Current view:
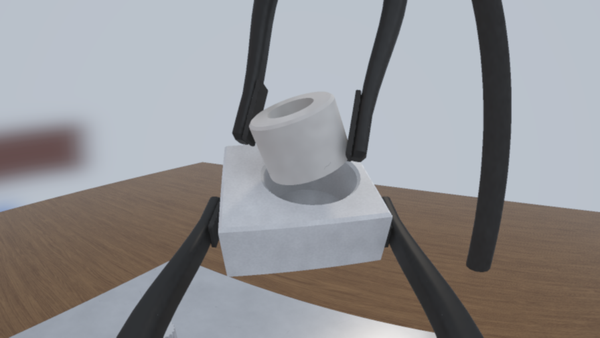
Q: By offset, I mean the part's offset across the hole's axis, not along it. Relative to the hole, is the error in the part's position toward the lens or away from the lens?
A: Toward the lens
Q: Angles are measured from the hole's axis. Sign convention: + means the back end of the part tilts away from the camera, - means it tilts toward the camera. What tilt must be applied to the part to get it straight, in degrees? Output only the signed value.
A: -5
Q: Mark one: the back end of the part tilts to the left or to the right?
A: left
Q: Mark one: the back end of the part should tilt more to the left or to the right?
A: right
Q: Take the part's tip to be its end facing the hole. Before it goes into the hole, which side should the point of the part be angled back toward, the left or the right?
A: It should be angled back toward the left.
